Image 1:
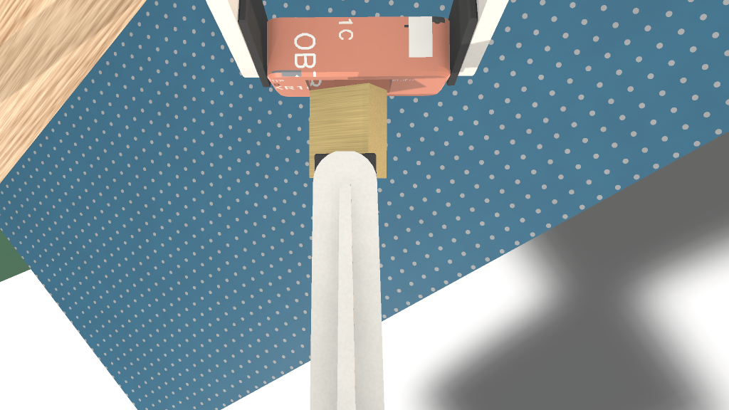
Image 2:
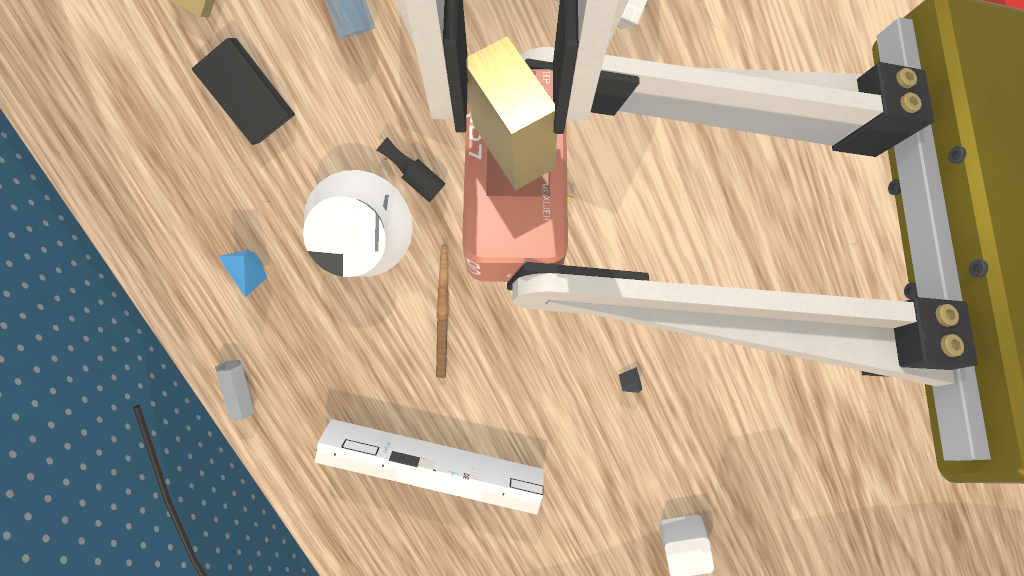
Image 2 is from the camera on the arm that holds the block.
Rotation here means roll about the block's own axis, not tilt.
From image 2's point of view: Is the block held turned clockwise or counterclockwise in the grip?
Counterclockwise
